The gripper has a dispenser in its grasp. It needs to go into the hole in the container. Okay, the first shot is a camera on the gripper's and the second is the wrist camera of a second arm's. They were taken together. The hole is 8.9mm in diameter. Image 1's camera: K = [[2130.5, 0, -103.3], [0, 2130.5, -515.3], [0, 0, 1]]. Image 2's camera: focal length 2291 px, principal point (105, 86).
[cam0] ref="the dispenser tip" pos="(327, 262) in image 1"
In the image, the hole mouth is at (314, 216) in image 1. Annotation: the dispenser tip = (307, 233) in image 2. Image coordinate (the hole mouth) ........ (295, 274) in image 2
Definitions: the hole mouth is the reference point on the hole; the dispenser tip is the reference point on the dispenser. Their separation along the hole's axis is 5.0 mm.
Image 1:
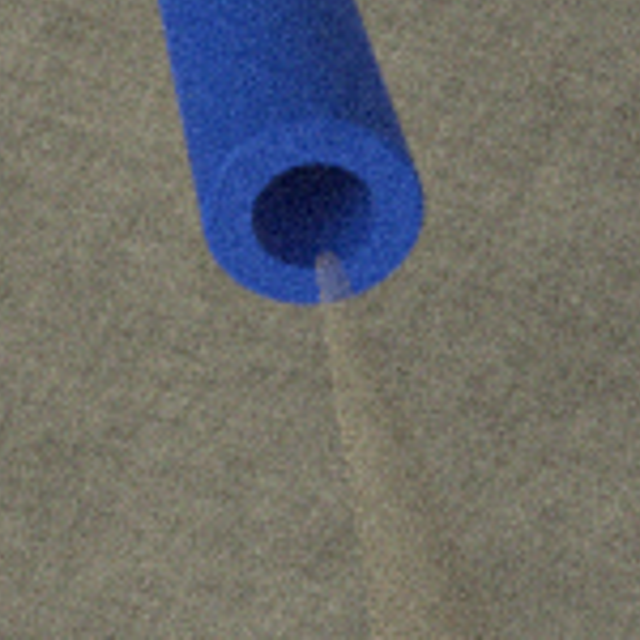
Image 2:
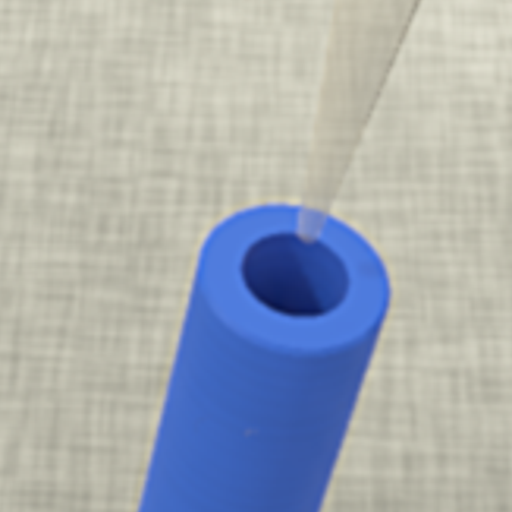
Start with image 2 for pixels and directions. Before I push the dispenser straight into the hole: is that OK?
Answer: Yes. It's lined up and straight, so slide it straight in.
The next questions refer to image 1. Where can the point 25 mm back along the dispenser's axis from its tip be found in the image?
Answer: (411, 552)
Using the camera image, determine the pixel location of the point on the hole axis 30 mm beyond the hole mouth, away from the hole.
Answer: (407, 552)
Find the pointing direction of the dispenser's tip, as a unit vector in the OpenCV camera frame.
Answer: [0.00, -0.32, 0.95]
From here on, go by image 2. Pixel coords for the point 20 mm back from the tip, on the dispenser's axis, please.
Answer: (361, 52)
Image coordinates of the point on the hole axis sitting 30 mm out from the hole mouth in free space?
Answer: (373, 0)
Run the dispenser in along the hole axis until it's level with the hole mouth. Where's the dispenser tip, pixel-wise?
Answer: (295, 274)
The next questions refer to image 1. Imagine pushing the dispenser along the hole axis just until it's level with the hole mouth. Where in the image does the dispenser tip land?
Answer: (314, 215)
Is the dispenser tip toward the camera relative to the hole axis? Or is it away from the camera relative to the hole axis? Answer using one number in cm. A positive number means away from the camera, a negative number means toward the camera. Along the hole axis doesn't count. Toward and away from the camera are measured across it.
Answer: 0.00
